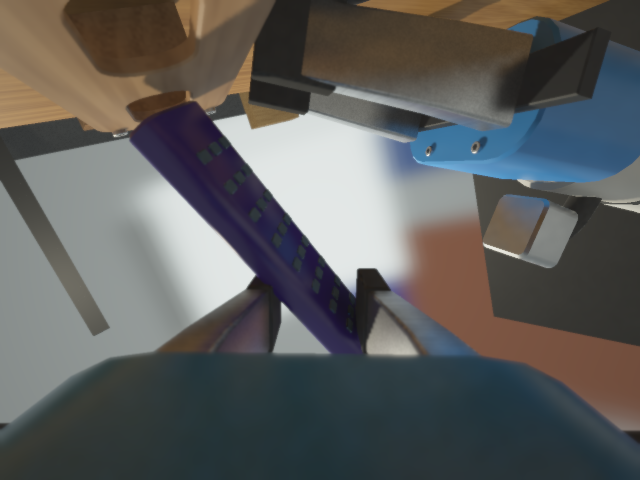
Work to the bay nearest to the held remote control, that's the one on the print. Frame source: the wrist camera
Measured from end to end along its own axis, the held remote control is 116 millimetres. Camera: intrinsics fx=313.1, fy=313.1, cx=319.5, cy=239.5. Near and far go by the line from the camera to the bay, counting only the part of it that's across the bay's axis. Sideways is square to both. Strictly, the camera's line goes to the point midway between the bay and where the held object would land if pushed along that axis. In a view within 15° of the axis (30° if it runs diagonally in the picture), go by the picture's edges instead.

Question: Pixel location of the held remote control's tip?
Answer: (163, 116)

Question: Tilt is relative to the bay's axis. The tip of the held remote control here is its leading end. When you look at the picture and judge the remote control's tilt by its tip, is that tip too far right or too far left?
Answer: The tip is too far left.

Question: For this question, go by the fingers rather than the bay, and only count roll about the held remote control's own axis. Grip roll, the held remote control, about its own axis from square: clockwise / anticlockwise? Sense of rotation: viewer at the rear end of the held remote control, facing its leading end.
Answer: Anticlockwise

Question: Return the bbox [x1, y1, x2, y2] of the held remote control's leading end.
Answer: [130, 100, 191, 135]

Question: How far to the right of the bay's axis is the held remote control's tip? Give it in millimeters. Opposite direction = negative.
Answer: -0.7

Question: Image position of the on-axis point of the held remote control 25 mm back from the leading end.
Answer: (217, 179)

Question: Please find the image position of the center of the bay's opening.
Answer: (162, 108)

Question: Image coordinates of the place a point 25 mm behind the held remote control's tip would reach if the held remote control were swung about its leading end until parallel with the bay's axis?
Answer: (194, 191)

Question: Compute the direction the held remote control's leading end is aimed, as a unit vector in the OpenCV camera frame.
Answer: [-0.57, -0.73, -0.38]

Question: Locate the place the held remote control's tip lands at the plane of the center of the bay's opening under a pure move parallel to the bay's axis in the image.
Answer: (157, 101)

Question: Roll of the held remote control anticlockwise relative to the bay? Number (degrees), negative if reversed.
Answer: +39.8

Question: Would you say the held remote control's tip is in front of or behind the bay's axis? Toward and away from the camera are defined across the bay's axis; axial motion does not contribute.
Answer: In front

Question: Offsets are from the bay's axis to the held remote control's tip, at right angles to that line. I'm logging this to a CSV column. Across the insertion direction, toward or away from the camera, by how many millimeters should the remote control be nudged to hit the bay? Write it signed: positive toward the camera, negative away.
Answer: -10.6
